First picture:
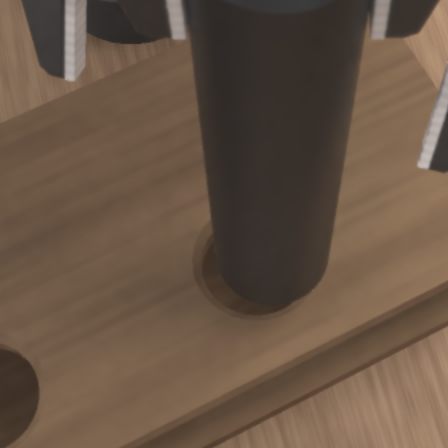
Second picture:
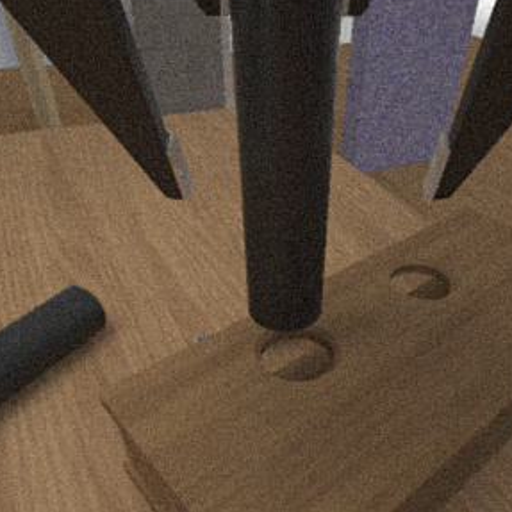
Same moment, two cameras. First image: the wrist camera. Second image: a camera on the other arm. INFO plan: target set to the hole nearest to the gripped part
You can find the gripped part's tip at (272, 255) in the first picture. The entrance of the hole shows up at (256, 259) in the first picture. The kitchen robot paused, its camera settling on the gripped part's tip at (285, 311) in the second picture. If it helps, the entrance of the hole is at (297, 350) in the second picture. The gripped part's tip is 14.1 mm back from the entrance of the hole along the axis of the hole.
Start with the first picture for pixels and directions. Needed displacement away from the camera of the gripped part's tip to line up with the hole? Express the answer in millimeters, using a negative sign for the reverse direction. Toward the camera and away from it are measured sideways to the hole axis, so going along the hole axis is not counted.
+5
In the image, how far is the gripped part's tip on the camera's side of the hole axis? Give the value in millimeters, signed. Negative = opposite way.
+5
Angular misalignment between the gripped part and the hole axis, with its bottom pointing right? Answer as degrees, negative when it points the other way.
-0.9
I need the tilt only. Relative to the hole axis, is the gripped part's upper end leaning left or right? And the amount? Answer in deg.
0.9 degrees right
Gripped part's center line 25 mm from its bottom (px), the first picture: (273, 205)
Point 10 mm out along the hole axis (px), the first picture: (255, 242)
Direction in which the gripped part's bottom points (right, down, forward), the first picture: [-0.02, 0.34, 0.94]
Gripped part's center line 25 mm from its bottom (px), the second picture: (285, 248)
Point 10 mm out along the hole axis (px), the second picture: (298, 328)
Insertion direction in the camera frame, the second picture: [-0.05, 0.74, 0.67]
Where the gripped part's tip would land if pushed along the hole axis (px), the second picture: (284, 342)
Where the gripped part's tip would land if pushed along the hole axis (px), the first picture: (272, 278)
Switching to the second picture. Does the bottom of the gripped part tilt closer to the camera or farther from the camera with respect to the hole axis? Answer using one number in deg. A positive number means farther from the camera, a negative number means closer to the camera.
+0.3
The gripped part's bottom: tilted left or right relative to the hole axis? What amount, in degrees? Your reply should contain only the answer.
0.8 degrees right
